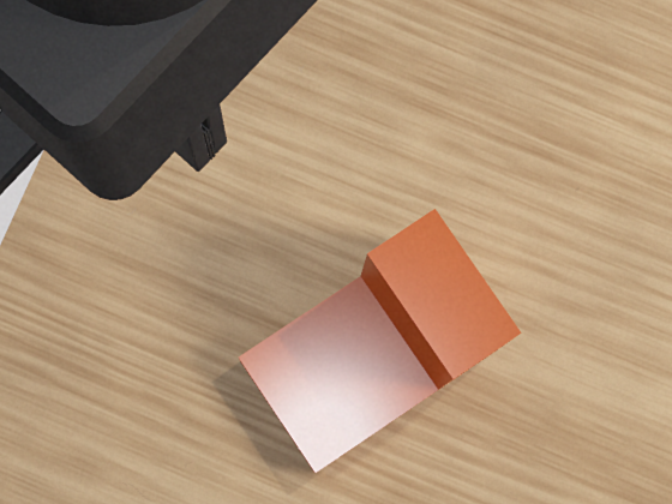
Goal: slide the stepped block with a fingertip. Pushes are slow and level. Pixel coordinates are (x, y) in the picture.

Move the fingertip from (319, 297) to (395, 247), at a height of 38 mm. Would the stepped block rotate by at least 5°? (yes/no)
yes
